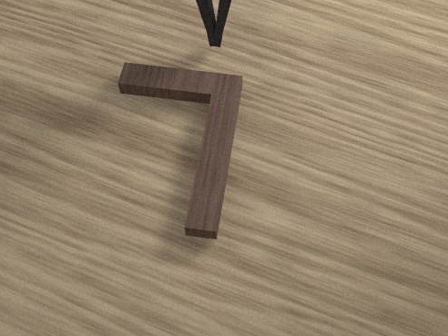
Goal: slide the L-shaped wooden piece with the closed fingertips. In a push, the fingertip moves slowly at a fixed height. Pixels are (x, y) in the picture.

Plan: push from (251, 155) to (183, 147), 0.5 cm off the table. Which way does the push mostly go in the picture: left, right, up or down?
left

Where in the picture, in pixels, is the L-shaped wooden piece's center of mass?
(198, 124)

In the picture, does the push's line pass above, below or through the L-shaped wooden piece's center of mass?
Below it

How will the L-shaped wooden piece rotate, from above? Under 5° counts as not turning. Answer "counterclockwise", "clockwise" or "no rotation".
clockwise
